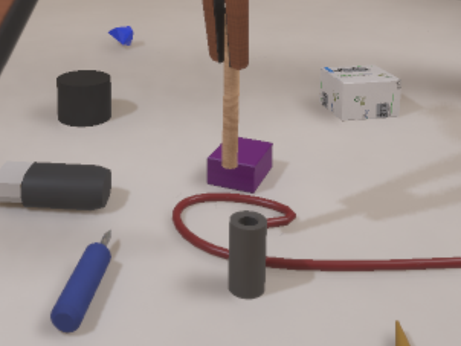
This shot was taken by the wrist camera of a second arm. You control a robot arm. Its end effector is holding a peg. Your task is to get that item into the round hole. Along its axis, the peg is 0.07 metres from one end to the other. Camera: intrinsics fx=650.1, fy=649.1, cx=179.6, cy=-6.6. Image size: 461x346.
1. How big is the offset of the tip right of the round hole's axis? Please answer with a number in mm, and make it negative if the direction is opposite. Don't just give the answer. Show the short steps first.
Tip at (229, 165), round hole at (248, 220)
Gap along the axis ≈ 9.4 mm
Pushed straight in, it lands at (229, 186)
Its miss has a component of 19.9 px left
Scale that way ≈ 2.56 px/mm
Offset = 19.9 / 2.56 = 7.8 mm
Answer: -7.8

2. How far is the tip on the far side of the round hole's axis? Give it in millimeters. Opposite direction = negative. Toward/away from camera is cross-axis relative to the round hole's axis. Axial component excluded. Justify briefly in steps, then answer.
Tip at (229, 165), round hole at (248, 220)
Gap along the axis ≈ 9.4 mm
Pushed straight in, it lands at (229, 186)
Its miss has a component of 32.2 px away from the camera
Scale that way ≈ 1.24 px/mm
Offset = 32.2 / 1.24 = 26.0 mm
Answer: 26.0

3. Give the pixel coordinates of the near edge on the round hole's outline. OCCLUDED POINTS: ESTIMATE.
(248, 225)

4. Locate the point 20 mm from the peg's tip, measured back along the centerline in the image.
(230, 119)

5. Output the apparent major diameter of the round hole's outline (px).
19

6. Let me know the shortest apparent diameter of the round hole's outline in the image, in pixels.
10

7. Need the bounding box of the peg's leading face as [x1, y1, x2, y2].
[221, 161, 237, 168]

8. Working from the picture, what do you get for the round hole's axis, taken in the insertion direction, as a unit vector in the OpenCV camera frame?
[-0.01, 0.98, 0.17]

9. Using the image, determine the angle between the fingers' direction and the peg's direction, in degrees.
6

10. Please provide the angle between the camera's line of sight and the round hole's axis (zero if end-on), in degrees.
61

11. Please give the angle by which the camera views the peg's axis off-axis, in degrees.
64

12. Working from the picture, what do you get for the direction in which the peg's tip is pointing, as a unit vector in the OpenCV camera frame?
[-0.01, 0.98, 0.20]

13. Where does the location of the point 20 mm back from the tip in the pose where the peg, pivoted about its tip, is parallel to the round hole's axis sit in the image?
(230, 119)
